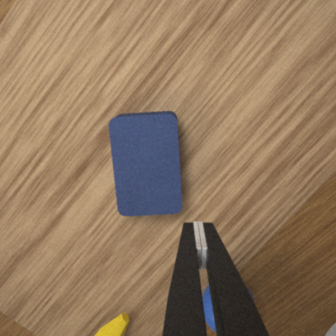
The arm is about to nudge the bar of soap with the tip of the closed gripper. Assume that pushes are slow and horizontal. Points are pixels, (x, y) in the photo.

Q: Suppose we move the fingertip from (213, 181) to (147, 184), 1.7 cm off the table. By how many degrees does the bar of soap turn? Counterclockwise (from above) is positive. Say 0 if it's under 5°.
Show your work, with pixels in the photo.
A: In the photo, it goes mostly left.
The center of mass is at (147, 163).
The push's line passes below the center of mass.
Pushing left, below the center of mass, turns it clockwise.
Answer: -30
